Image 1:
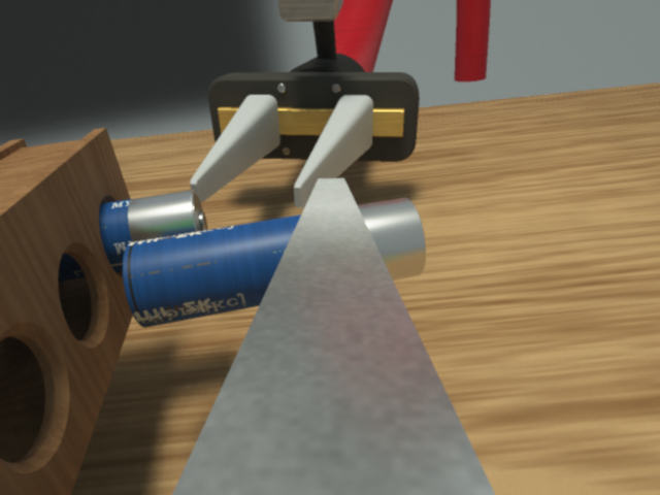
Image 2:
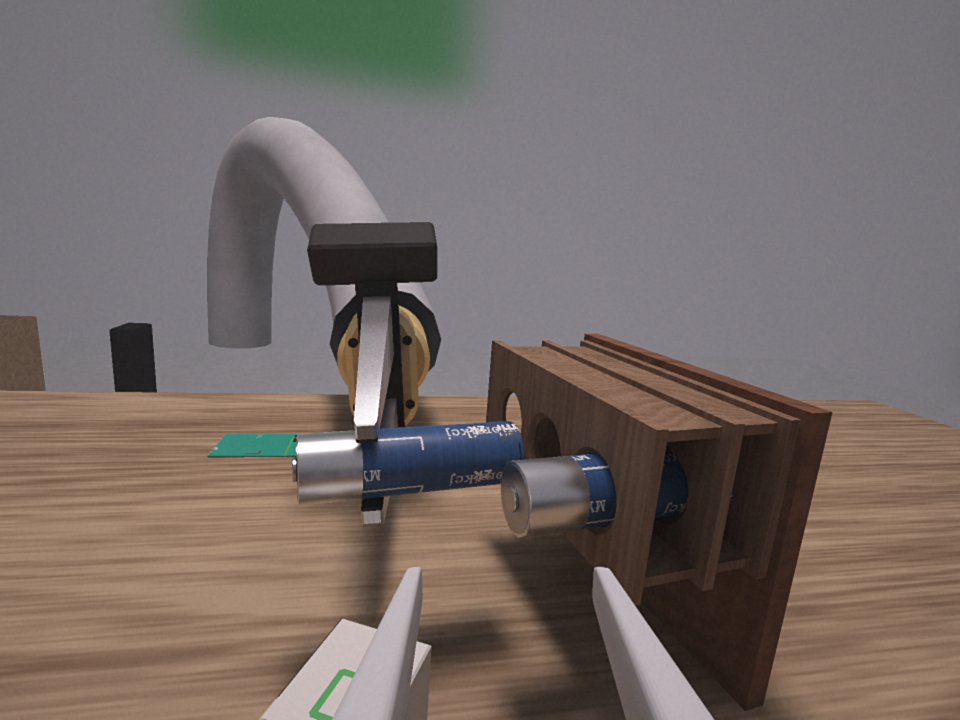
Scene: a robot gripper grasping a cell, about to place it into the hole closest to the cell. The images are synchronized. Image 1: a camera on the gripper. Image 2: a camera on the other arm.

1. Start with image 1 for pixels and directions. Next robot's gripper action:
It's lined up and straight, so push it straight in.
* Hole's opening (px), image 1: [86, 294]
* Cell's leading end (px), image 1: [138, 285]
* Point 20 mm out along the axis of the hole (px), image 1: [171, 279]
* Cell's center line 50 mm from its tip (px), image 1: [338, 249]
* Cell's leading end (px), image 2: [512, 451]
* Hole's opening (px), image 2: [543, 448]
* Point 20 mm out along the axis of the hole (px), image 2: [490, 452]
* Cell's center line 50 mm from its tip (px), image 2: [365, 463]
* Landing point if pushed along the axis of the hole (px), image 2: [543, 449]
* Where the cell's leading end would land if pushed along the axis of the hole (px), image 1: [86, 294]
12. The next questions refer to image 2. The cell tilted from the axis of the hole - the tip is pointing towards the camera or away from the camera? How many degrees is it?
0°
